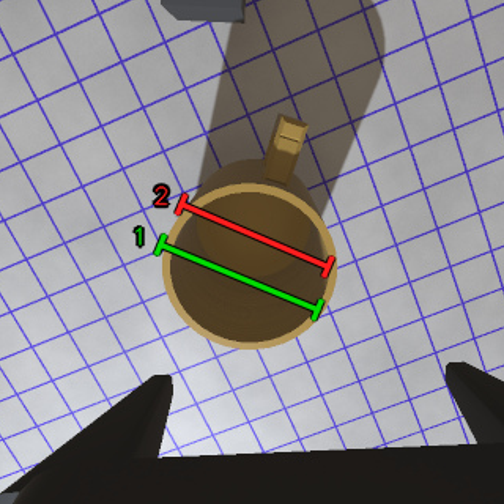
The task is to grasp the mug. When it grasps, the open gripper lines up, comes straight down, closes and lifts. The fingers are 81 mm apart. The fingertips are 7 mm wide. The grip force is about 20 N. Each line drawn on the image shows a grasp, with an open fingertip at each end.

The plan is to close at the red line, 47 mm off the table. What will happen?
It's held firmly, and lifts cleanly.
